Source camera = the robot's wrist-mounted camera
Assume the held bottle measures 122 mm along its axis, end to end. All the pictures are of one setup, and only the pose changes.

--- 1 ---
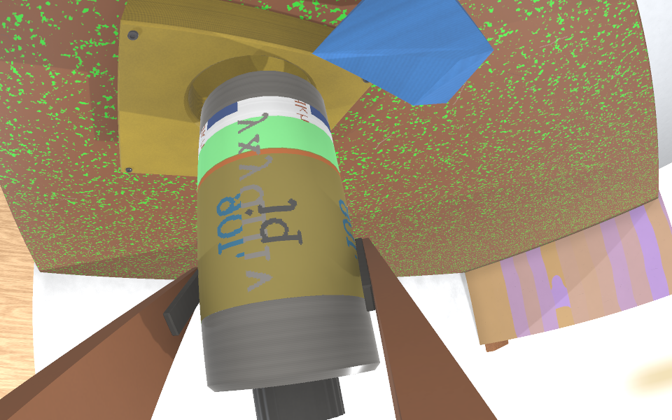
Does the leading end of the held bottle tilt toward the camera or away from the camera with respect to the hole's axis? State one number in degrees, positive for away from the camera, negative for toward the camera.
7

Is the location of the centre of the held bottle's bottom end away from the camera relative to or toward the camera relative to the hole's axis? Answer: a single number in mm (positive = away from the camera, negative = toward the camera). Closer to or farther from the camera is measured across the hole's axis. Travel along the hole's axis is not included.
-3.1

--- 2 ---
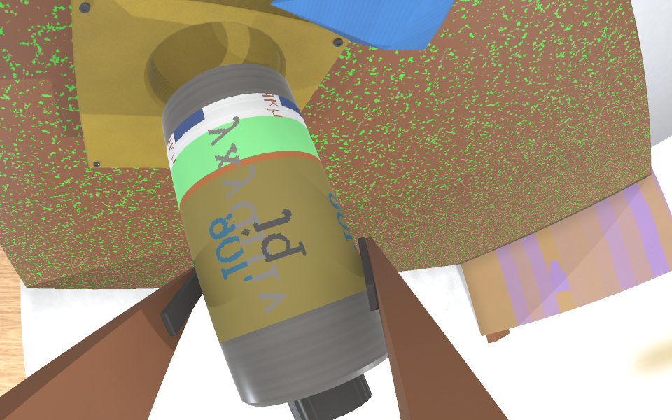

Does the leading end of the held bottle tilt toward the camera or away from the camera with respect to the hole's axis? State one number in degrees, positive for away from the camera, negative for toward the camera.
-2

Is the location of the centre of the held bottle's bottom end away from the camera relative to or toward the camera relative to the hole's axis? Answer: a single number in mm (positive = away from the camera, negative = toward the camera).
2.8

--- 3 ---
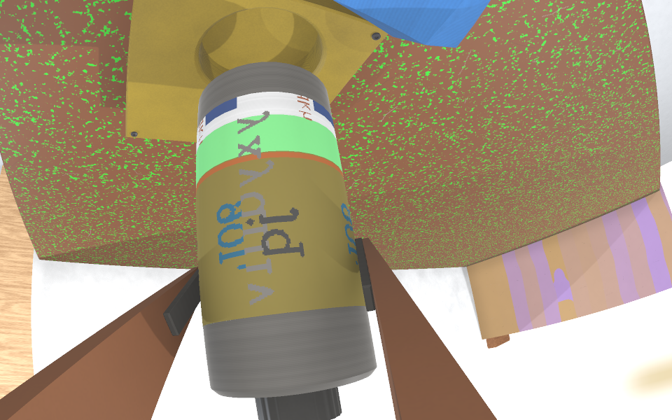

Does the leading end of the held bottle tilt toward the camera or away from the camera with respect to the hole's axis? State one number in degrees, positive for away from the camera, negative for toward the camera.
0

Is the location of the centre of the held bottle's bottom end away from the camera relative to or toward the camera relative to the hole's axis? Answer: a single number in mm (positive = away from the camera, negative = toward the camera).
0.0

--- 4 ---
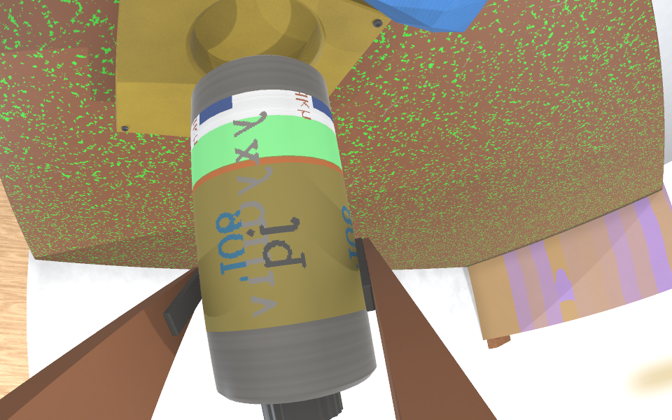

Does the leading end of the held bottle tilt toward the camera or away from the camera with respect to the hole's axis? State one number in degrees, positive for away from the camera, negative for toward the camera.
-6

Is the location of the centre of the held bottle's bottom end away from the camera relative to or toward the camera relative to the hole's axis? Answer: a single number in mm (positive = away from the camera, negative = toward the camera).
2.6

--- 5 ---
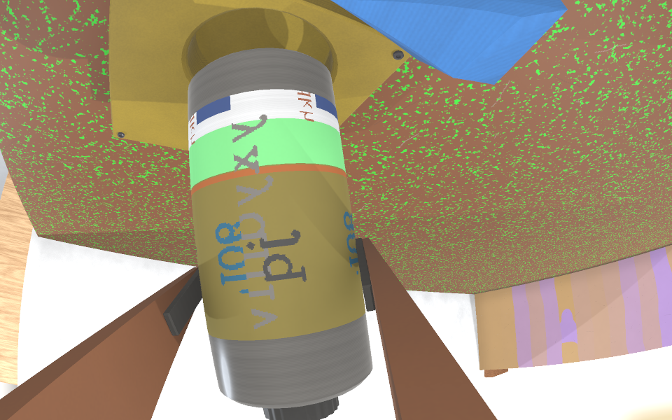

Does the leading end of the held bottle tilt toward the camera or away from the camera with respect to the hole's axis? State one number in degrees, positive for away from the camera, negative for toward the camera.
-12

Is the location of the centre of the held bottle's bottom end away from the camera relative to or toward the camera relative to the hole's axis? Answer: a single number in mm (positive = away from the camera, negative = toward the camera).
0.7

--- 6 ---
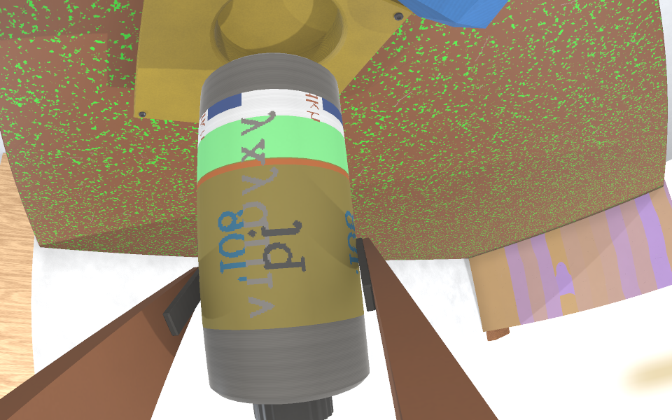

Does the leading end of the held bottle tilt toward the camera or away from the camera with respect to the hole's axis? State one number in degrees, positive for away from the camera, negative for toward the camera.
-6

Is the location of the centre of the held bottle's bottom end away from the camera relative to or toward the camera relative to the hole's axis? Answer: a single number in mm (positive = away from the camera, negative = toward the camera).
1.2

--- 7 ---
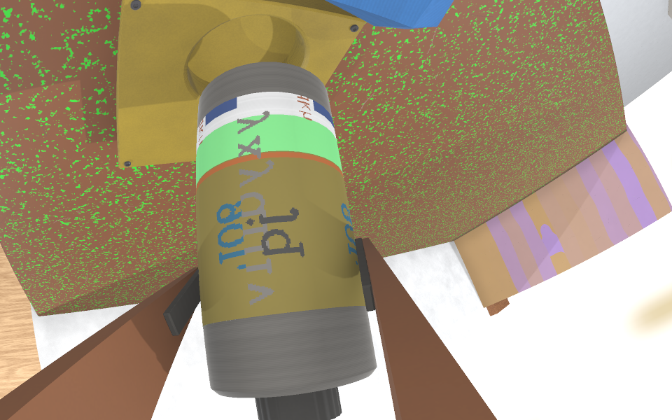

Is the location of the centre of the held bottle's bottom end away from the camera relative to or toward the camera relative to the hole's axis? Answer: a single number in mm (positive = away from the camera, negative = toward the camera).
-4.1

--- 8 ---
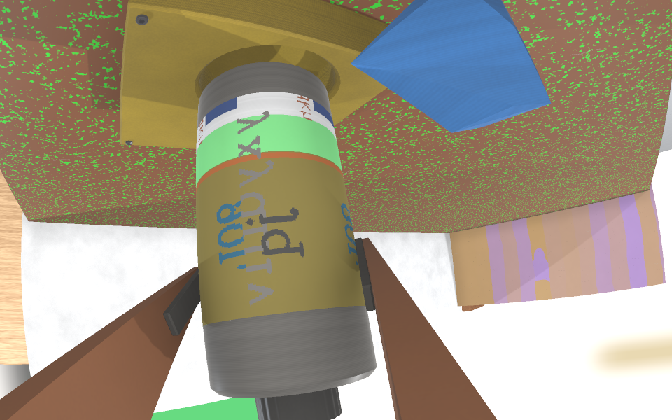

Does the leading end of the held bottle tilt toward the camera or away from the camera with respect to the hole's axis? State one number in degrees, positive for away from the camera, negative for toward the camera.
10

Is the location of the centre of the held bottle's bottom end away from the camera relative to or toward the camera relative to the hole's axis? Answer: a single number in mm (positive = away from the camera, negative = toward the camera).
1.8
